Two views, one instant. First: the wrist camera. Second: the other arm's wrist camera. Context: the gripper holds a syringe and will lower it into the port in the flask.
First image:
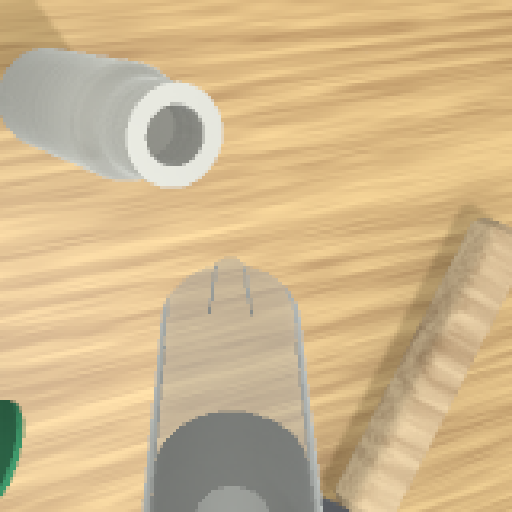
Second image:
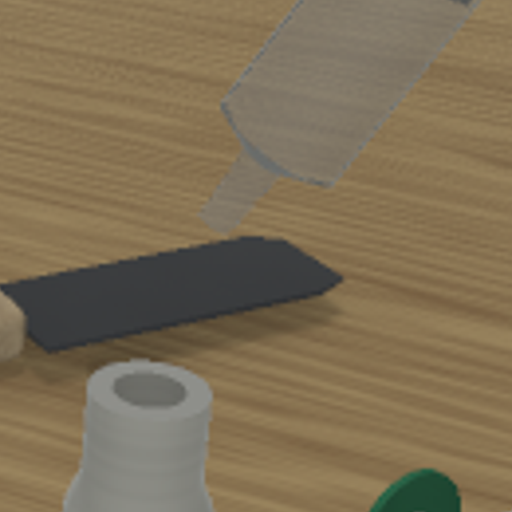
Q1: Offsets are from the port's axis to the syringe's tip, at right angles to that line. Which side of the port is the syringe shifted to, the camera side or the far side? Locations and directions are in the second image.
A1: The far side, 15.7 mm.

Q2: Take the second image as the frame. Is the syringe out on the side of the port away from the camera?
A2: Yes

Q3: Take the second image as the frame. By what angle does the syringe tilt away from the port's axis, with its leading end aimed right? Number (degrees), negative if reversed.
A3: -30
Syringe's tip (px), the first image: (230, 271)
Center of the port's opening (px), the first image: (175, 135)
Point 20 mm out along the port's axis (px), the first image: (238, 154)
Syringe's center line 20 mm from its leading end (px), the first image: (230, 353)
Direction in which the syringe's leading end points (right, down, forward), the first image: [0.02, -0.45, 0.89]
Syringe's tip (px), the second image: (213, 223)
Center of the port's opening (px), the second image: (149, 390)
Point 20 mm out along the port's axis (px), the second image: (162, 248)
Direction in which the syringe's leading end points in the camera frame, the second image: [-0.52, 0.76, 0.38]
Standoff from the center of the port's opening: 17.1 mm
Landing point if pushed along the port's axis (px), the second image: (202, 339)
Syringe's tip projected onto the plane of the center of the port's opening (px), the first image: (177, 245)

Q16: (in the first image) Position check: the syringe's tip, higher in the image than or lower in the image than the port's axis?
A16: Lower

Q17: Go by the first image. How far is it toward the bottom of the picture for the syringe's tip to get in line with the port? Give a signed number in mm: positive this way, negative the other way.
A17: -15.2

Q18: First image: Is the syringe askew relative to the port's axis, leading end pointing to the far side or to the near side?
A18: Far side

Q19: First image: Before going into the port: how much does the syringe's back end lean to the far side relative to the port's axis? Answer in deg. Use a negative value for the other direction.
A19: -19
